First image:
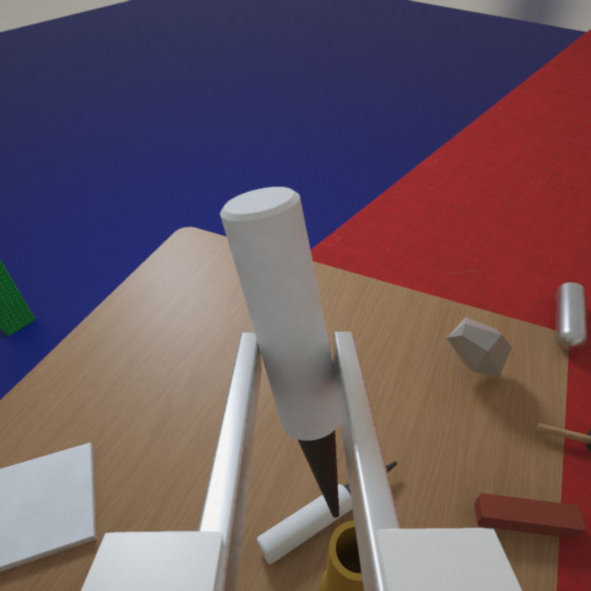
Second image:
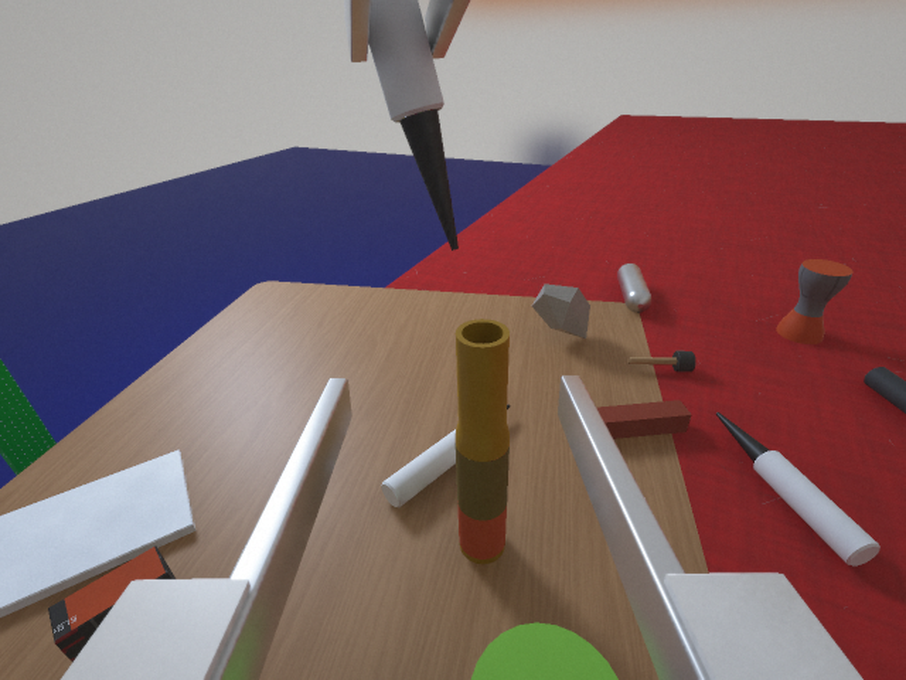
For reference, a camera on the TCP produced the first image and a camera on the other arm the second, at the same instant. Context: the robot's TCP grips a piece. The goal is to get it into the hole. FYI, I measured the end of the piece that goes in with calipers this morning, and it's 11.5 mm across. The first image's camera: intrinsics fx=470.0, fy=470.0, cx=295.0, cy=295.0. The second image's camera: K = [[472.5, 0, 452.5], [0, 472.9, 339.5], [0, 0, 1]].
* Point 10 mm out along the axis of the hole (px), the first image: (359,539)
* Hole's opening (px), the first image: (357,549)
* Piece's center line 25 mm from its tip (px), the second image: (432,167)

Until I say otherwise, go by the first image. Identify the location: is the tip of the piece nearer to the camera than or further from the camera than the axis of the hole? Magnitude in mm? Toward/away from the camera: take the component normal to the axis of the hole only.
Nearer, 3 mm

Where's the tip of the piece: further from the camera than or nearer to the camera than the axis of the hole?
Nearer

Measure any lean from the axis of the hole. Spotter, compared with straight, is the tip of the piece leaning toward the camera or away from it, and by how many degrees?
Toward the camera, 11°
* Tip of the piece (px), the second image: (455,249)
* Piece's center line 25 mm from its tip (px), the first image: (321,457)
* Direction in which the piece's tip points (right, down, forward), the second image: [0.27, 0.90, 0.34]

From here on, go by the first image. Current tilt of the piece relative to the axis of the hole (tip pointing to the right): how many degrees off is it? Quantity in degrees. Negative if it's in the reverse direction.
14

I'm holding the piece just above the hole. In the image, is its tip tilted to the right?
Yes
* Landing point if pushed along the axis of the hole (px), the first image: (330,550)
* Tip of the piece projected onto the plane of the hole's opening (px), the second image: (457,336)
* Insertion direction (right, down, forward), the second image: [0.03, 0.84, 0.54]
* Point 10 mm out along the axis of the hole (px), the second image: (482,307)

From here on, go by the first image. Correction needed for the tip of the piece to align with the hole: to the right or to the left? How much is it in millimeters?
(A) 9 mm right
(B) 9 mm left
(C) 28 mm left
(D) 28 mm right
A
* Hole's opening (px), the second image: (482,332)
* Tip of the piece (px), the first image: (335,514)

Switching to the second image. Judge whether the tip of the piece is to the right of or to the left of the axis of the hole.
Left

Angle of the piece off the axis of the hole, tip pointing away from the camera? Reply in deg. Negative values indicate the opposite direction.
-11

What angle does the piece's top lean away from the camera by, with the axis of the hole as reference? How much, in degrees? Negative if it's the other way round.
11
